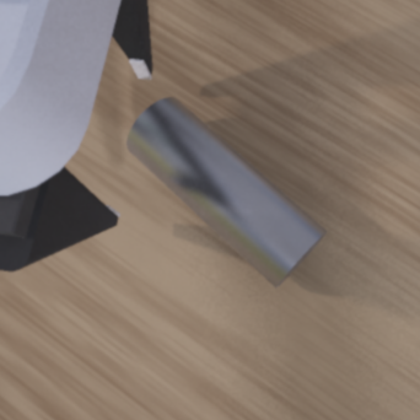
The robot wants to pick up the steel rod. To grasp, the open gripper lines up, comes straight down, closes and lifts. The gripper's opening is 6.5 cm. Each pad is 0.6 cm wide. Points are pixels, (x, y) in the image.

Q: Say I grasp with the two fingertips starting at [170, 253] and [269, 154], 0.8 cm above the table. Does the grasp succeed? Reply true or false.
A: true
